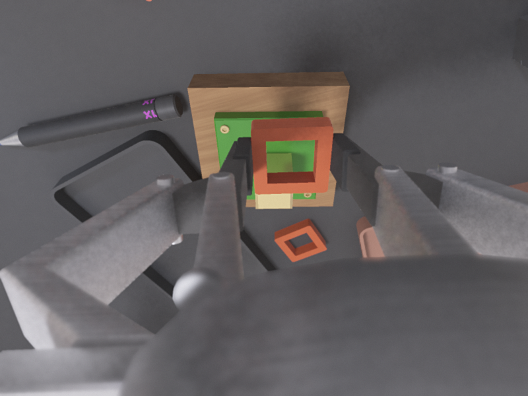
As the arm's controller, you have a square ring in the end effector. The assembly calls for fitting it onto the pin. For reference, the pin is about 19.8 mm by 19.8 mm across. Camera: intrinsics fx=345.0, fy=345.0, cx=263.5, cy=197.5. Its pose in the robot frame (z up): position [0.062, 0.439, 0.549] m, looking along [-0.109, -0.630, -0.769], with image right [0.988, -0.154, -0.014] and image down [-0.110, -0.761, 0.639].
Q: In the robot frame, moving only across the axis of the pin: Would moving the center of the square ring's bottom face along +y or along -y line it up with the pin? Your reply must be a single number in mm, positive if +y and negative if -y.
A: -34

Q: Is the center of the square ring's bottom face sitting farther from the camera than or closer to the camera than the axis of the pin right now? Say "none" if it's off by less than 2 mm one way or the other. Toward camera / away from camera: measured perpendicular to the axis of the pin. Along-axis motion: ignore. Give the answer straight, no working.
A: closer

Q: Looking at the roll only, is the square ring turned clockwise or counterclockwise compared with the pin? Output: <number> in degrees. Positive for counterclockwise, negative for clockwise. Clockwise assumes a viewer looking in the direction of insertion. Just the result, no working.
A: +1

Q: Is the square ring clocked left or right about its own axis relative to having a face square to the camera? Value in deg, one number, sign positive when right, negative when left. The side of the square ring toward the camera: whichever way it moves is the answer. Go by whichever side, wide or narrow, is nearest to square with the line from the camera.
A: +6

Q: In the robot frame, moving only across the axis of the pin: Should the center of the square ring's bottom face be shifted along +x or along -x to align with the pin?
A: -x

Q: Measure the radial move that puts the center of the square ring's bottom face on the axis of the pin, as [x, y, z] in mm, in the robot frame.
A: [-11.5, -34.5, 0.0]

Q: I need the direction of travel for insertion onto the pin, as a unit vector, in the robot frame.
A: [0.00, 0.00, -1.00]

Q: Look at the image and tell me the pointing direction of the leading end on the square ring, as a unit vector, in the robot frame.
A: [-0.02, -0.02, -1.00]
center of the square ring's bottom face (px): (290, 152)
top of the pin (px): (274, 196)
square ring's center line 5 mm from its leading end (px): (291, 158)
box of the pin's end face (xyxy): [257, 183, 290, 208]
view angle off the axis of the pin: 39 degrees
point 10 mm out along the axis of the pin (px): (274, 208)

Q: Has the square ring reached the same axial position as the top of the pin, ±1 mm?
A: no
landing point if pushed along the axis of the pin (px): (288, 135)
